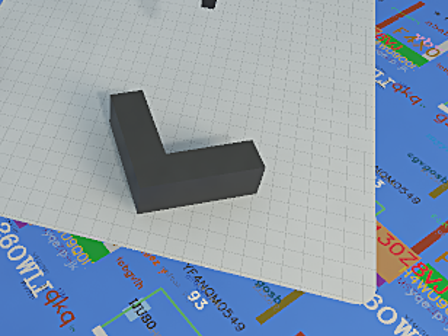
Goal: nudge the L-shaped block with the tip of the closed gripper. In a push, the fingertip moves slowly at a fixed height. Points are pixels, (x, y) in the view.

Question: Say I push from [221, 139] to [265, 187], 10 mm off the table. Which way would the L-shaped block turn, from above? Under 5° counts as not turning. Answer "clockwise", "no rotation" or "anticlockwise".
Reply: clockwise
